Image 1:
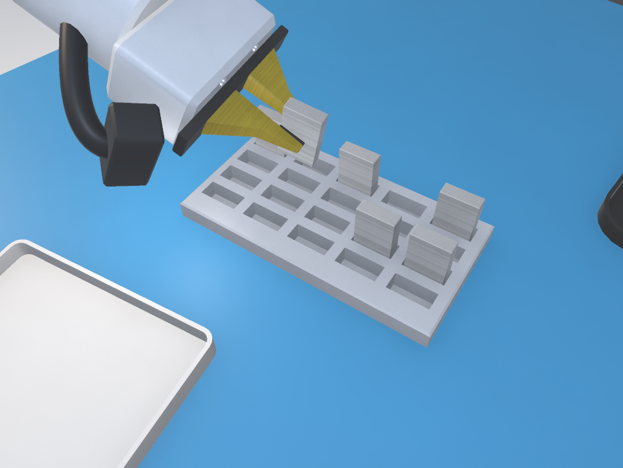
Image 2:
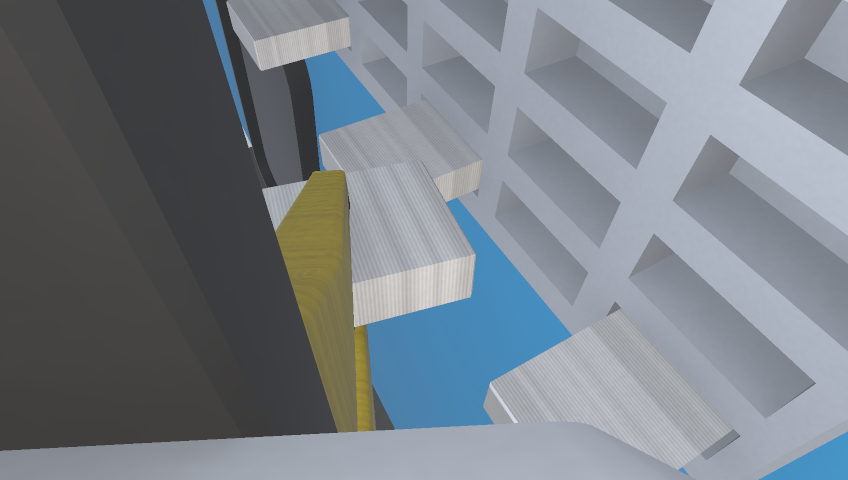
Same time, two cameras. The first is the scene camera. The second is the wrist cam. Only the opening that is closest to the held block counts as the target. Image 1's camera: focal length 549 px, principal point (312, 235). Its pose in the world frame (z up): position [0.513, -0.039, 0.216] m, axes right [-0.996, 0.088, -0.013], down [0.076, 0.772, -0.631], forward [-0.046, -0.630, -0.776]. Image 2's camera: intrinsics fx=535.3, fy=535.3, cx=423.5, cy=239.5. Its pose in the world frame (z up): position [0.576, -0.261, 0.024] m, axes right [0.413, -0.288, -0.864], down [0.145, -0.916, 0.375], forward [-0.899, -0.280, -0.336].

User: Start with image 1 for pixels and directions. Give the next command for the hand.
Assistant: Tilt the held block's back end 9 deg to the left and 8 deg further from the camera, pivoting on its tip. Twist it 8 deg clockwise, as seen from its back end. Then slide it straight in.

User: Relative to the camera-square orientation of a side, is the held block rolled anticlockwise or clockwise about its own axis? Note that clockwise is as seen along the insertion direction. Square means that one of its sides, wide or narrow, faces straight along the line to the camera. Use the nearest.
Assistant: Clockwise
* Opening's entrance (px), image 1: (298, 180)
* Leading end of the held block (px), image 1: (297, 154)
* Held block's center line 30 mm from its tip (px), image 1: (304, 119)
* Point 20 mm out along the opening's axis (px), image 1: (297, 156)
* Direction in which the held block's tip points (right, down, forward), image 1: [-0.14, 0.52, 0.84]
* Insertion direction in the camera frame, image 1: [0.01, 0.63, 0.78]
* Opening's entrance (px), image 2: (557, 175)
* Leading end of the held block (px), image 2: (445, 223)
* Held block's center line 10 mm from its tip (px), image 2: (383, 237)
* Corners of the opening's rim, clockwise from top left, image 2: (517, 106), (620, 202), (599, 248), (507, 154)
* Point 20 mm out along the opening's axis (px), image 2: (456, 219)
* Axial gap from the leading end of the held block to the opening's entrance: 0.022 m
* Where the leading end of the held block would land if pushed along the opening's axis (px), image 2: (557, 175)
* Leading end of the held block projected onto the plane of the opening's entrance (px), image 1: (298, 180)
